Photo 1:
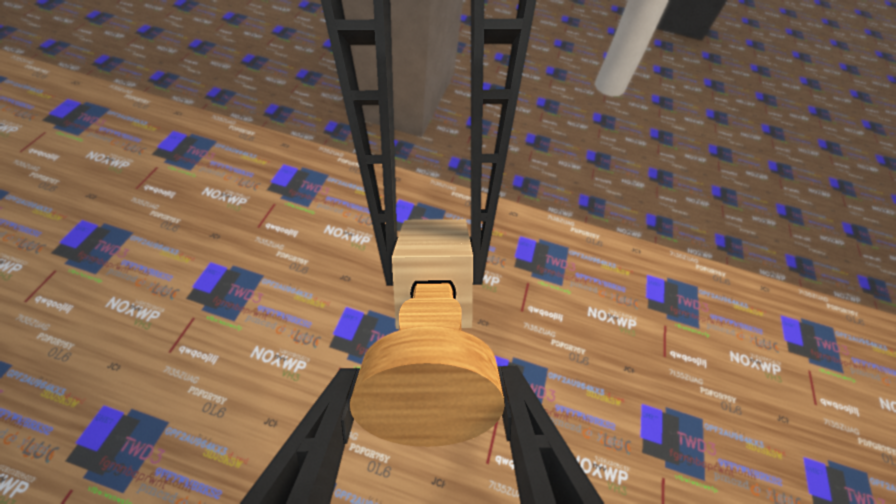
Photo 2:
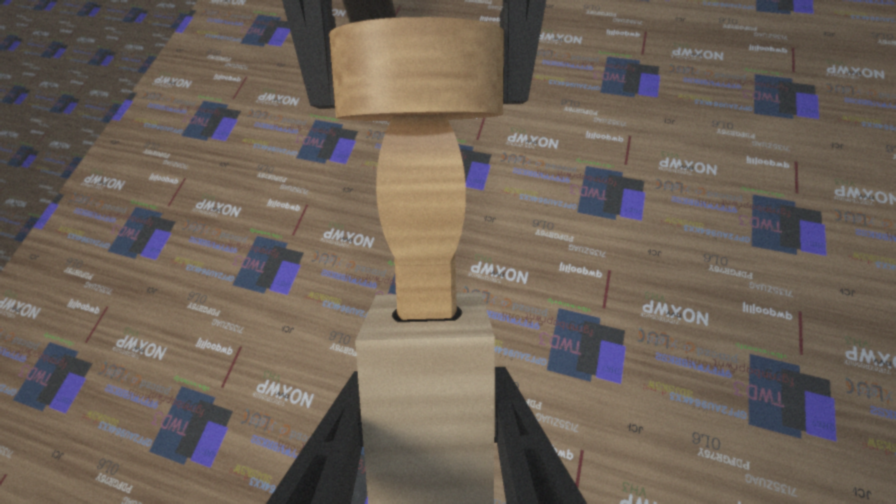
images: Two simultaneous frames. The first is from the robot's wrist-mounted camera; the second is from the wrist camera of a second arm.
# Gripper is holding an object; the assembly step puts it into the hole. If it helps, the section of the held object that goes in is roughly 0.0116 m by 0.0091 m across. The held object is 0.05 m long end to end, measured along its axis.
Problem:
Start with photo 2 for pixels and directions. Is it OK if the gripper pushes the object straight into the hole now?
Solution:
Yes. It's lined up and straight, so slide it straight in.
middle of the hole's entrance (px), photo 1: [433, 293]
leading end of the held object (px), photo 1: [433, 293]
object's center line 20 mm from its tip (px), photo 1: [431, 327]
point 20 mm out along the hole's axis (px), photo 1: [431, 327]
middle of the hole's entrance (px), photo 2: [427, 312]
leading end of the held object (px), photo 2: [427, 312]
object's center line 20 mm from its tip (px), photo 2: [423, 210]
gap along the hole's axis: 0.2 mm
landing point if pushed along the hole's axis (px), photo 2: [427, 313]
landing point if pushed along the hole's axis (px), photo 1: [433, 293]
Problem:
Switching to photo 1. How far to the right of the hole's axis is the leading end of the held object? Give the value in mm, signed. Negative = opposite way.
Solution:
0.0
